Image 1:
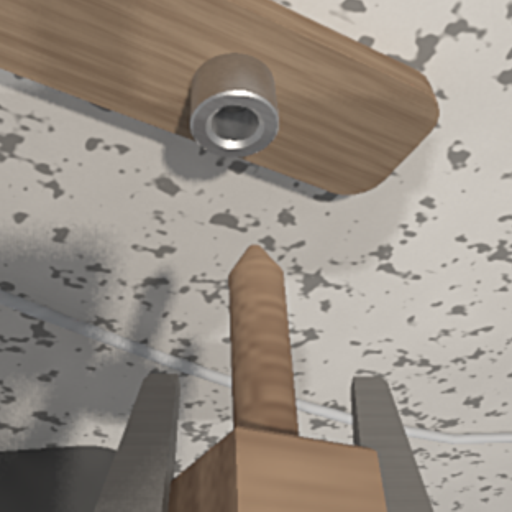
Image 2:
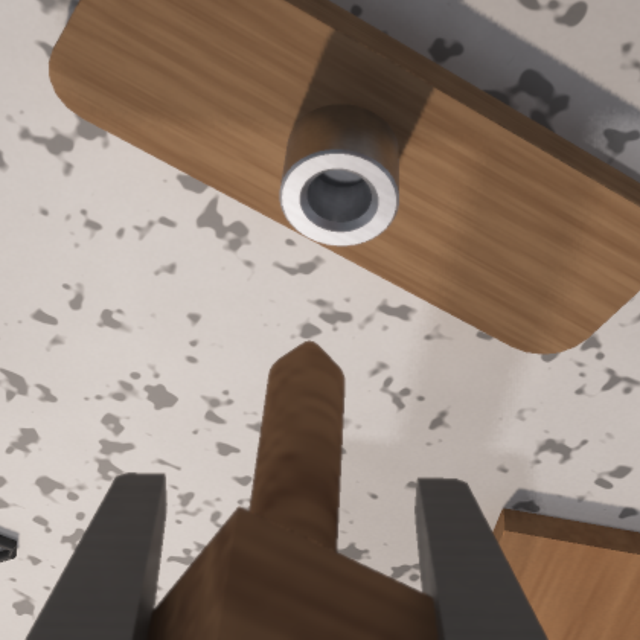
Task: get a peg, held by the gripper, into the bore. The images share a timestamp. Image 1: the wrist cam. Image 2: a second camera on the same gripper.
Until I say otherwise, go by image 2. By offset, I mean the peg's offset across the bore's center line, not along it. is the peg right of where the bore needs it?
no
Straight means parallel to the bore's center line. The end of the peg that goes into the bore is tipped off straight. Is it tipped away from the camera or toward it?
away
